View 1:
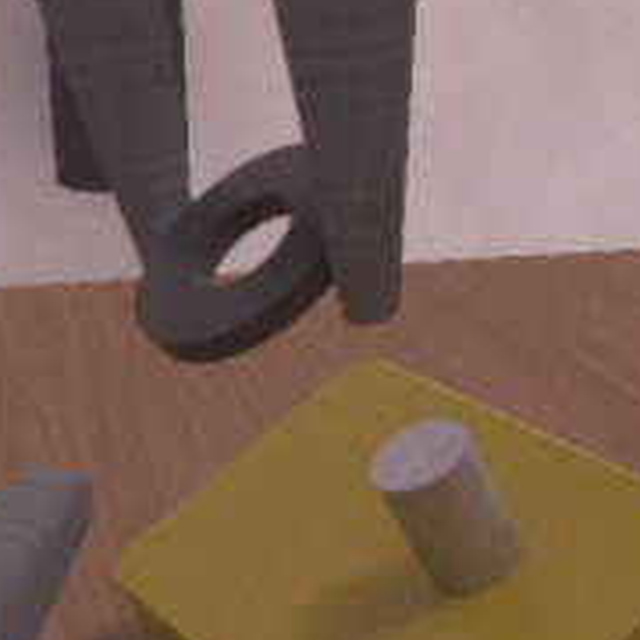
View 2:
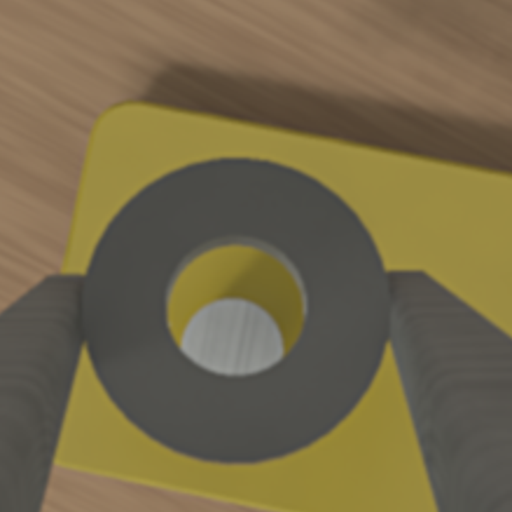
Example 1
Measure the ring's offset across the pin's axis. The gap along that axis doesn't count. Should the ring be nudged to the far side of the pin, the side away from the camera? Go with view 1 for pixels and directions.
Yes
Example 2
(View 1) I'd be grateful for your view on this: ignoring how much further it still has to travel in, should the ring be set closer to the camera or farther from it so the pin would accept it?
farther
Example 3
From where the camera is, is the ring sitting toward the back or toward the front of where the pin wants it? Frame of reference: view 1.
front
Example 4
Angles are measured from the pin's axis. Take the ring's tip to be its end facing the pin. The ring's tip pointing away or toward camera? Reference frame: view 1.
away
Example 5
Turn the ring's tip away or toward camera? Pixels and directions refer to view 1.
toward
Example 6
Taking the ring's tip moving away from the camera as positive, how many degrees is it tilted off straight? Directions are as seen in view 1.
4.6°
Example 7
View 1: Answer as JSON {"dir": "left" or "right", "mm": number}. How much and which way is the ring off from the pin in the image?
{"dir": "left", "mm": 7}
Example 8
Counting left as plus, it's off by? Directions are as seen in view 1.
7 mm
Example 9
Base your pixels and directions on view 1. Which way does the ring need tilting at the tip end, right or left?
Left
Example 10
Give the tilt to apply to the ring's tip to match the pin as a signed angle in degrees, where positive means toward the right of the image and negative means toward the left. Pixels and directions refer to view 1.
-10.5°
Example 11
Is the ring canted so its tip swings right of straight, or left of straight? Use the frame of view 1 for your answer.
Right
